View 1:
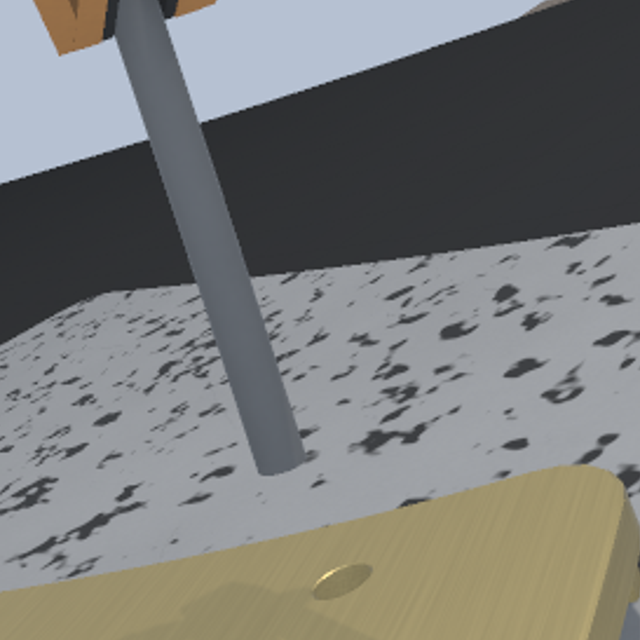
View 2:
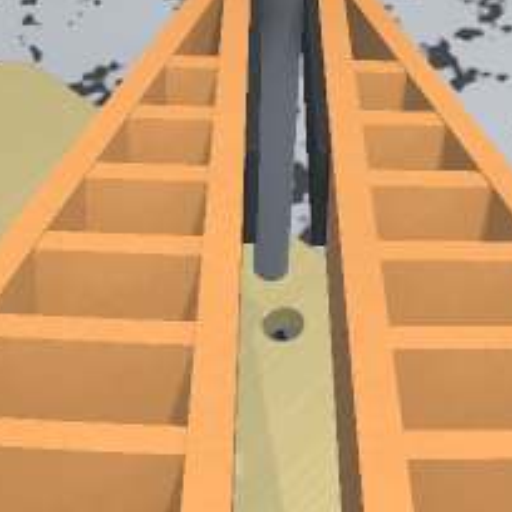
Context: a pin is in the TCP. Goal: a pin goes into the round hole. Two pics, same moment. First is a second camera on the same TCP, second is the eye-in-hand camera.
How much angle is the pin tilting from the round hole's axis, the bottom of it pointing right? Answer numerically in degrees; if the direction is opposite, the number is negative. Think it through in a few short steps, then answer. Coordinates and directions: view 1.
Bottom at [282, 464]
30 mm back along its center line: [168, 115]
If it were straight, that would be at [122, 134]
The difference has a component of 50.4 px right
At about 12.84 px/mm, that's 50.4 / 12.84 = 3.9 mm
Its tail end leans asin(3.9 / 30) = 7° that way, so its bottom points left
=> -7

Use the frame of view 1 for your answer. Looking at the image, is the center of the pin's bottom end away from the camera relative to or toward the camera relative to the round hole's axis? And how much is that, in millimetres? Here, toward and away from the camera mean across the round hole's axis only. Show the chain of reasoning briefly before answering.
View 1: bottom at [282, 464], round hole at [341, 580]
View 2: bottom at [270, 267], round hole at [283, 323]
Let g be the gap along the axis, d the offset away from view 1's camera, and s the offset to the right in view 1
s ≈ -0.3 mm
In view 1 it looks 10.7 mm out along the axis: 0.91 g + 0.42 d = 10.7
In view 2 it looks 6.8 mm out along the axis: 0.58 g + 0.77 d - 0.27 s = 6.8
Solving: g = 11.9 mm, d = -0.2 mm
=> toward, 0.2 mm
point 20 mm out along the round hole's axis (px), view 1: [244, 378]
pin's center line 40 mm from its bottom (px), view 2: [281, 23]
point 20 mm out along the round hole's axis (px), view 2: [265, 223]
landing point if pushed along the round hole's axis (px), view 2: [280, 324]
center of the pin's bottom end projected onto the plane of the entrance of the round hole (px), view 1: [339, 583]
